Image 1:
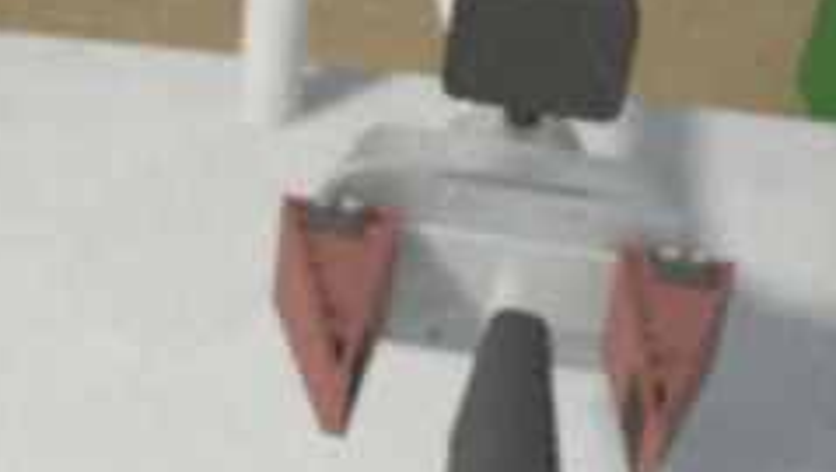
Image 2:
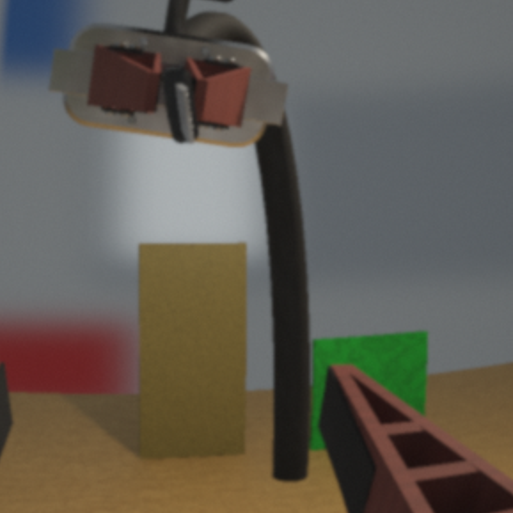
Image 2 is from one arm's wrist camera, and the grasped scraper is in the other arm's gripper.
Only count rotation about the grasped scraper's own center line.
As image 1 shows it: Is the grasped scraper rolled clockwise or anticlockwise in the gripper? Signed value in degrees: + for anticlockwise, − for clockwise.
-17
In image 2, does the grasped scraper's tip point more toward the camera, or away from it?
toward
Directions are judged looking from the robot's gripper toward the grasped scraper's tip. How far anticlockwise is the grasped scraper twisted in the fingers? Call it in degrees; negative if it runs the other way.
-17
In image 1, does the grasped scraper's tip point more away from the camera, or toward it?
away
